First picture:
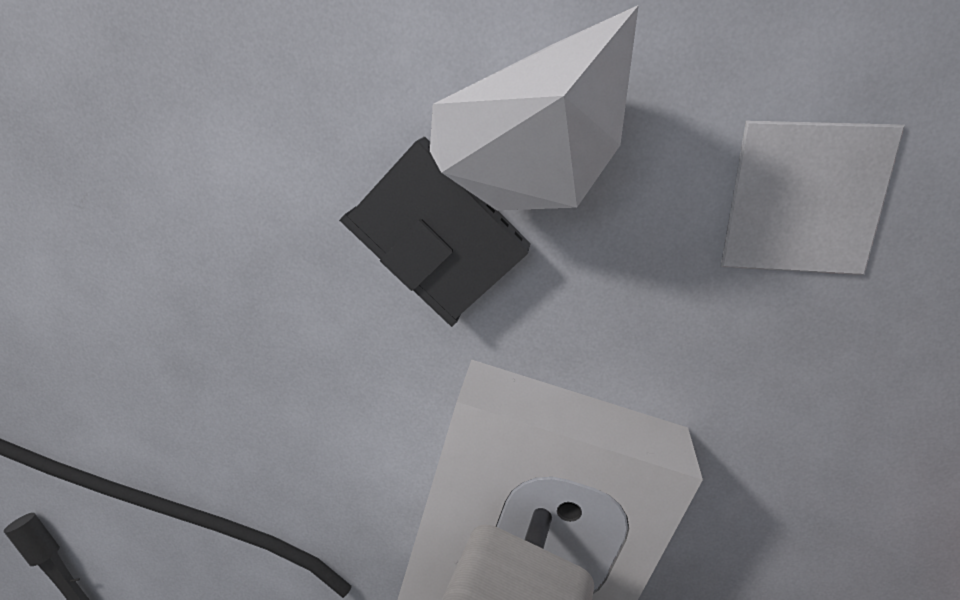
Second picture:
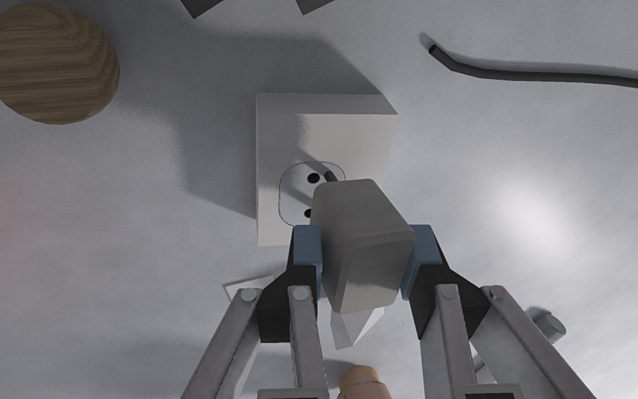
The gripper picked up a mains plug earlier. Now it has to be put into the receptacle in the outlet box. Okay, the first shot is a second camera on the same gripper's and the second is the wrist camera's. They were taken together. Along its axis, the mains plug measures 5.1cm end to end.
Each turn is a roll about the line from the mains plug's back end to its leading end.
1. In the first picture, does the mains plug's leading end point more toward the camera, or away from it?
away

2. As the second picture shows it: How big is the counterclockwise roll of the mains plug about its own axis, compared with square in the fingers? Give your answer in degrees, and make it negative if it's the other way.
-5

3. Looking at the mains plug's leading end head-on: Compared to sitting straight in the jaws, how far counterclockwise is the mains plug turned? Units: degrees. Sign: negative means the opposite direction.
5
